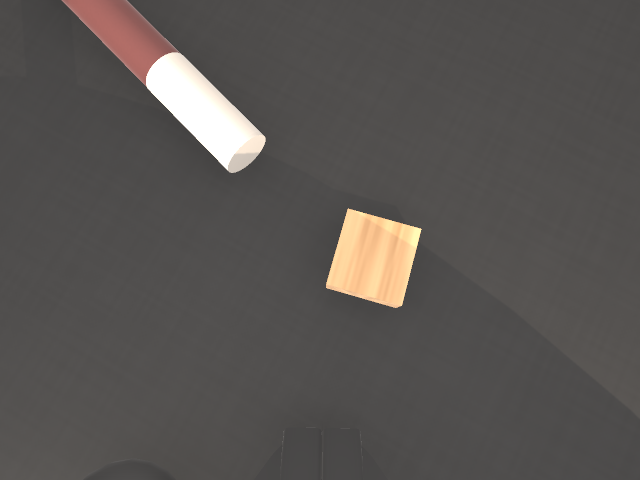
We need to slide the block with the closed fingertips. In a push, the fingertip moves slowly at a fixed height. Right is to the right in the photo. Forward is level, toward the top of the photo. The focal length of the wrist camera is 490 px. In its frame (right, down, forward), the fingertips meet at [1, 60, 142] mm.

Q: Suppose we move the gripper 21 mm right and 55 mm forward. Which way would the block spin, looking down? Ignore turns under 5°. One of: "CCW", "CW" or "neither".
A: CCW
